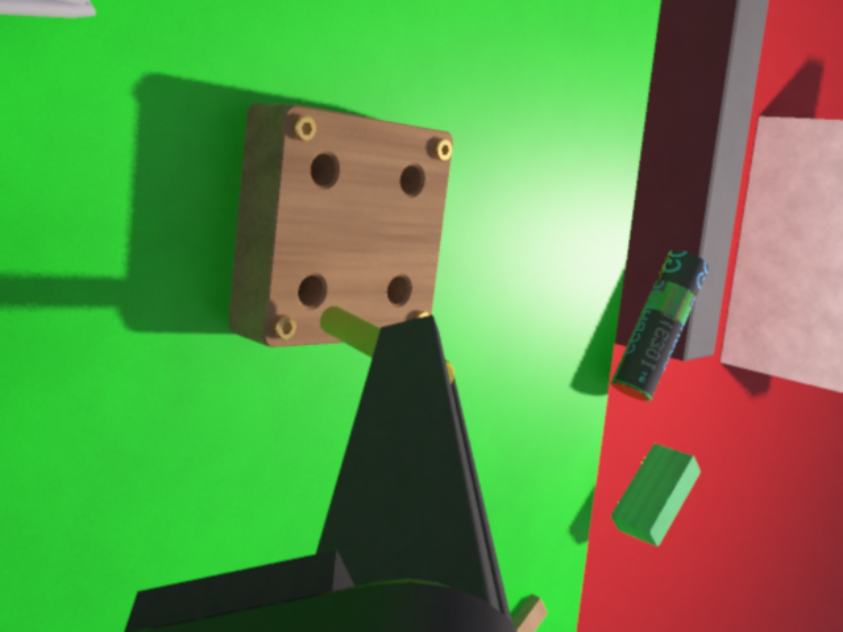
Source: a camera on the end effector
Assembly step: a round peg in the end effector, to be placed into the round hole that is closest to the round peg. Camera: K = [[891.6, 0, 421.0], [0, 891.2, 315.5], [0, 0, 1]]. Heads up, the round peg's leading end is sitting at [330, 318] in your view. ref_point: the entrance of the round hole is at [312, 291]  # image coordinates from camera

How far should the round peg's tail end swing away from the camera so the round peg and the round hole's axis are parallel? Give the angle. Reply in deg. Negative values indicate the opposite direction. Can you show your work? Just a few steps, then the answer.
If it were straight, the round peg would be seen about 41° from end-on
It's seen about 36° from end-on
Its tail end leans 41 - 36 = 5° nearer to the camera, so its tip points further from the camera
Final answer: 5
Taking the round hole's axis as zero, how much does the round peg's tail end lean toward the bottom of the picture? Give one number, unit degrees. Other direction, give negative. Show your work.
Tip at [330, 318]
10 mm back along its center line: [351, 329]
If it were straight, that would be at [355, 326]
The difference has a component of 4.2 px toward the bottom of the picture
At about 3.96 px/mm, that's 4.2 / 3.96 = 1.1 mm
Its tail end leans asin(1.1 / 10) = 6° that way, so its tip points toward the top of the picture
Final answer: 6
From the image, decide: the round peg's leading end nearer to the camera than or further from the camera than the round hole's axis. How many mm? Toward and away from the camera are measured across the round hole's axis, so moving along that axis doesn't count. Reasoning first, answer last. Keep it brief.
Tip at [330, 318], round hole at [312, 291]
Gap along the axis ≈ 7.6 mm
Pushed straight in, it lands at [312, 313]
Its miss has a component of 6.5 px further from the camera
Scale that way ≈ 2.92 px/mm
Offset = 6.5 / 2.92 = 2.2 mm
Final answer: 2.2 mm further
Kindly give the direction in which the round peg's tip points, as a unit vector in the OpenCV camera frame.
[-0.60, -0.27, 0.75]
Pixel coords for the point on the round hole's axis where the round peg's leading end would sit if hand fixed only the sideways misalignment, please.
[330, 296]
